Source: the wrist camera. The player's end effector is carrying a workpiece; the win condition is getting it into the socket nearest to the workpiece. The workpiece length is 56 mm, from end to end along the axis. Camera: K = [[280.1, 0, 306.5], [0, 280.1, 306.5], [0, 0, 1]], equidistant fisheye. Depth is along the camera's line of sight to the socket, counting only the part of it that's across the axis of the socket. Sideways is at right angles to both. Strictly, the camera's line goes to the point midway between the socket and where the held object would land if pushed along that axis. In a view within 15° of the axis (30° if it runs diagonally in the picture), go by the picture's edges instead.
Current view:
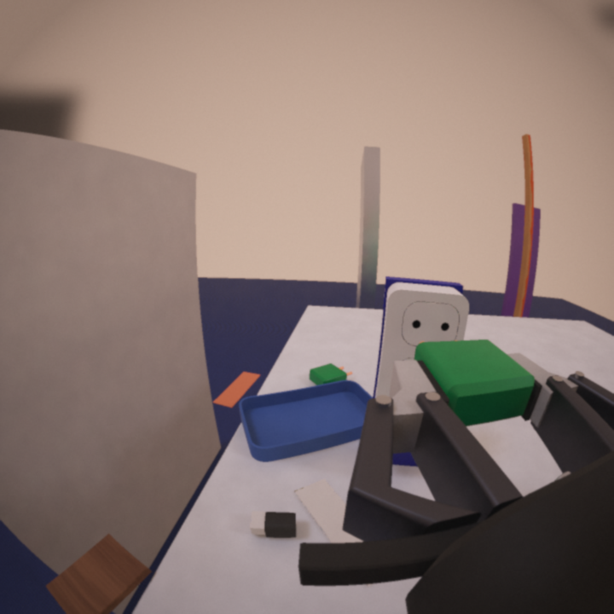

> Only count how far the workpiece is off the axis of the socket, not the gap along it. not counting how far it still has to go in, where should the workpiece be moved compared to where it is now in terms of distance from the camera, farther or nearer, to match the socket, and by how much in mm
farther, 3 mm

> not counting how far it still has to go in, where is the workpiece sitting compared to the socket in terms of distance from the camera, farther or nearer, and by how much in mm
nearer, 3 mm

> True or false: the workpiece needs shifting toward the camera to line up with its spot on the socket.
False

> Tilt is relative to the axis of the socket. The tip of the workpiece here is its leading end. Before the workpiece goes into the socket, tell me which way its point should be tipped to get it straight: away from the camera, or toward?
Away

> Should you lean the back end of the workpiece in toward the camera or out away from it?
toward

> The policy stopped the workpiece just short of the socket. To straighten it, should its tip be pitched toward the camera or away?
Its tip should be pitched away from the camera.

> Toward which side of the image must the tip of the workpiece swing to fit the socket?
Right

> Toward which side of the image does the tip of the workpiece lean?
Left

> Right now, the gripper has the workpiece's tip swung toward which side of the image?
Left
